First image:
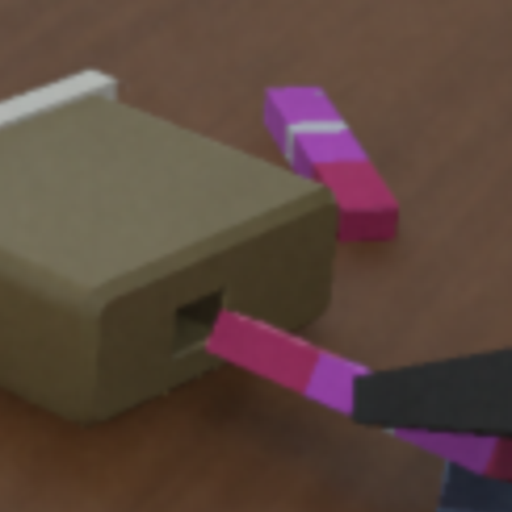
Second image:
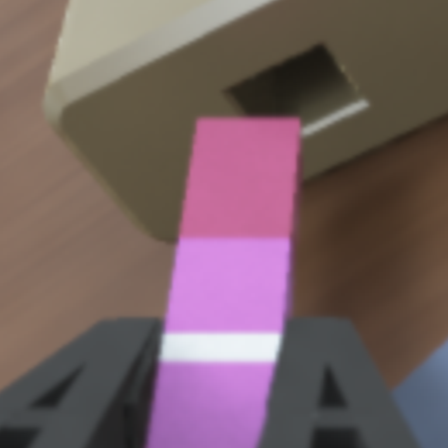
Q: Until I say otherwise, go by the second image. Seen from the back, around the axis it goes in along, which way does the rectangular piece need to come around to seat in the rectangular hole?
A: Counterclockwise
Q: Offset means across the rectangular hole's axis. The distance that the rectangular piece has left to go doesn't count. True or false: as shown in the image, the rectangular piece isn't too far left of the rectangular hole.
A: False
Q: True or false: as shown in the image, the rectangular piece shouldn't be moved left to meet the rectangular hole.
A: True
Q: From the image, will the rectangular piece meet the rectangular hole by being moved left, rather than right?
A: No
